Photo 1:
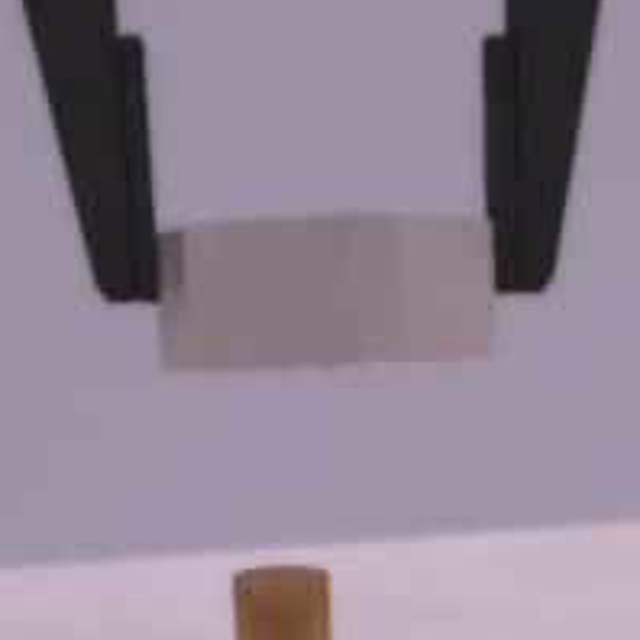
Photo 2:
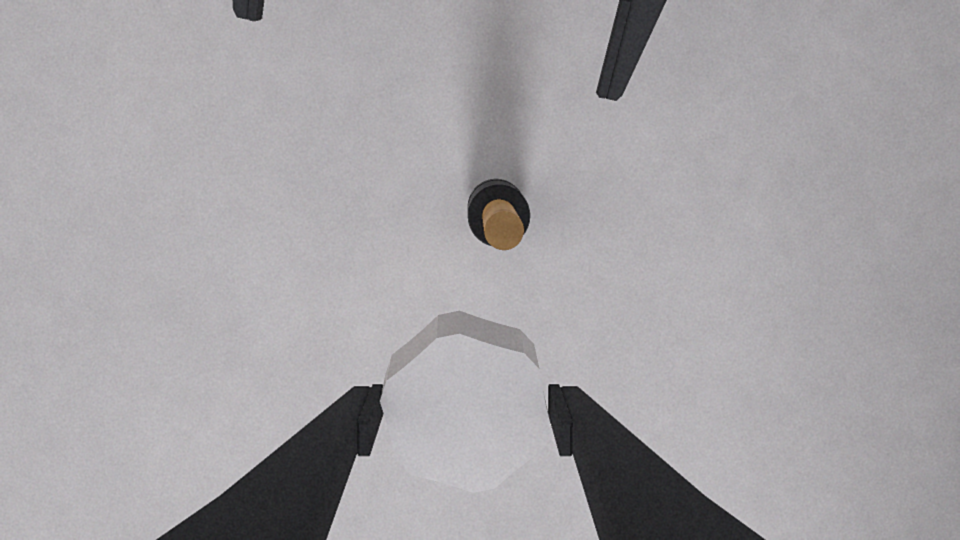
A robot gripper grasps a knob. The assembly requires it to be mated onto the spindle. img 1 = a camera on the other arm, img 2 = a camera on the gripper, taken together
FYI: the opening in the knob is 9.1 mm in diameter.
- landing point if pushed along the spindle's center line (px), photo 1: (336, 506)
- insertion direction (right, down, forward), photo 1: [0.00, 0.94, 0.33]
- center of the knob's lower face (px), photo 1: (331, 367)
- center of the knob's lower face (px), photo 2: (466, 386)
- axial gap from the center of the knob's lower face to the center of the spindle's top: 0.0143 m
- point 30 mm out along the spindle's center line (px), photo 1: (264, 234)
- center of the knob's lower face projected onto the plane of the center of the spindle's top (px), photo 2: (466, 369)
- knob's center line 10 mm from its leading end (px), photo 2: (466, 407)
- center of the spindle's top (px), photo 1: (280, 575)
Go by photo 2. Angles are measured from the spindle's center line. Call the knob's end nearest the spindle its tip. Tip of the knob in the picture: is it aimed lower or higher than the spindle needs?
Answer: higher
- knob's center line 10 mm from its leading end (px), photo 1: (324, 267)
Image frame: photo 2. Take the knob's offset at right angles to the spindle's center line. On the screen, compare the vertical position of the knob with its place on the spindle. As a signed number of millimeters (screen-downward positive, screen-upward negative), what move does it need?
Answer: -31.8 mm
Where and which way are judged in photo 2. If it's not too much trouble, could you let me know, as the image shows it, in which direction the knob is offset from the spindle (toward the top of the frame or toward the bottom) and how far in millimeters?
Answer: Toward the bottom of the frame, 31.8 mm
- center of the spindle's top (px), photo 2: (504, 230)
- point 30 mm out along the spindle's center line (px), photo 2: (509, 246)
